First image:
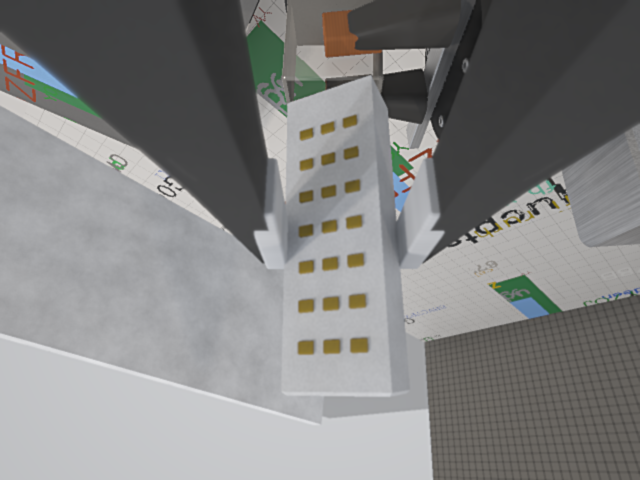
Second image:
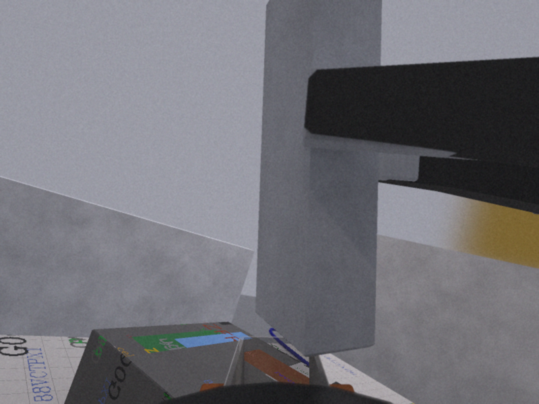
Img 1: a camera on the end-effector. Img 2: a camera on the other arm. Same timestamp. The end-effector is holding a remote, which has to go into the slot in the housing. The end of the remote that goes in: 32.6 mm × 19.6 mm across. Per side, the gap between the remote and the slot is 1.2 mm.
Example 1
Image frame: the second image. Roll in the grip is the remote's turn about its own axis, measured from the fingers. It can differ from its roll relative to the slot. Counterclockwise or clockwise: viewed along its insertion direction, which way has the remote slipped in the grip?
It has slipped counterclockwise in the grip.

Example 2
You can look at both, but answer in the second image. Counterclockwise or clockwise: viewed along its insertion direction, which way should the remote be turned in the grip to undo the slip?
It should be turned clockwise in the grip.

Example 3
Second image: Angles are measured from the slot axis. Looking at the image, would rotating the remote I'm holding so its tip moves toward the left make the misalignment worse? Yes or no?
Yes

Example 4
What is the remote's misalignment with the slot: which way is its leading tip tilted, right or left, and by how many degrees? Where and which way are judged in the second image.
Left, 2 degrees

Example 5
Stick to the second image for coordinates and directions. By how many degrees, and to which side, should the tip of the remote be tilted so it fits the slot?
2° to the right

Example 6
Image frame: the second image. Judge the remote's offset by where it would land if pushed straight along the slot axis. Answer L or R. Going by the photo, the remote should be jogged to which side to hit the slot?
L

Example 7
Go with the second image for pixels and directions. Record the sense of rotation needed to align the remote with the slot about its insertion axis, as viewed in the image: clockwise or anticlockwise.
clockwise

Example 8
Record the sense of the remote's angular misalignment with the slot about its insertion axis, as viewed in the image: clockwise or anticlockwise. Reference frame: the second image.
anticlockwise

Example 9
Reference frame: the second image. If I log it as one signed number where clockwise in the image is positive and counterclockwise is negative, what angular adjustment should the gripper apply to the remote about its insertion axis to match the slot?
23°

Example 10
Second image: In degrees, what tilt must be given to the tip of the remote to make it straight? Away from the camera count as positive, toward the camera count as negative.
-2°

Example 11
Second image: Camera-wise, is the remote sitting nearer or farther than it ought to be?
nearer

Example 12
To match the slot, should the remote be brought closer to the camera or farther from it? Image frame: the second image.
Farther
